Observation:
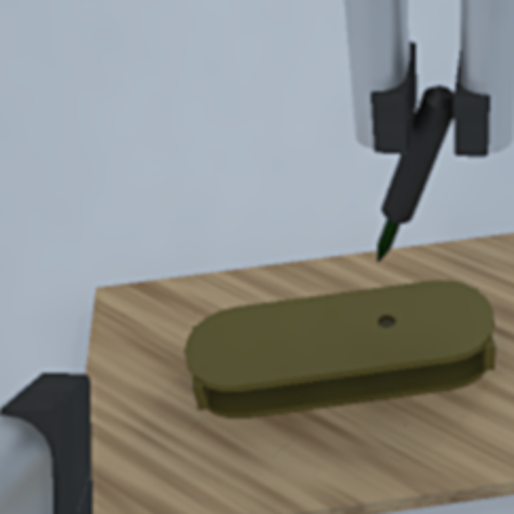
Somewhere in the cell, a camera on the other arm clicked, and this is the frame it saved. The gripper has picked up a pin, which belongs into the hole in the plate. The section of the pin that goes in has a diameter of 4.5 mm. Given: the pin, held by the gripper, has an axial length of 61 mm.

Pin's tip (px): (378, 261)
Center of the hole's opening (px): (386, 320)
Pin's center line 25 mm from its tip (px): (402, 198)
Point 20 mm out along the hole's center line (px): (383, 271)
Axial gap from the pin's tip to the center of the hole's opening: 21 mm
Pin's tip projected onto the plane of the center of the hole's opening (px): (381, 312)
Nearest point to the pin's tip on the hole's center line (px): (383, 269)

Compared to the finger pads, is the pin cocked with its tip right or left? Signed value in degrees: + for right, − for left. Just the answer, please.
-18.2

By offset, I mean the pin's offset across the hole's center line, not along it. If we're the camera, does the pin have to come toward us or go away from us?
toward us

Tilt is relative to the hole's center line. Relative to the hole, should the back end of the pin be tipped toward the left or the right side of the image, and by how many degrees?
Toward the left side, 17.9 degrees

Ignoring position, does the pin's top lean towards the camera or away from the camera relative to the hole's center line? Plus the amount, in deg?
3.4° towards
